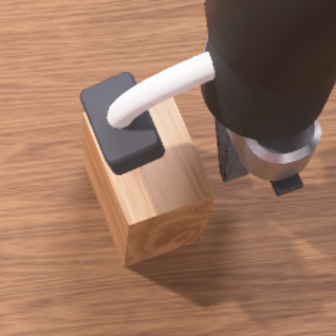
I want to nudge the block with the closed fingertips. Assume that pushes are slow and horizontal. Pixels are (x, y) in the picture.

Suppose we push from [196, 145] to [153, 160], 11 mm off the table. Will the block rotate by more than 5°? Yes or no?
Yes
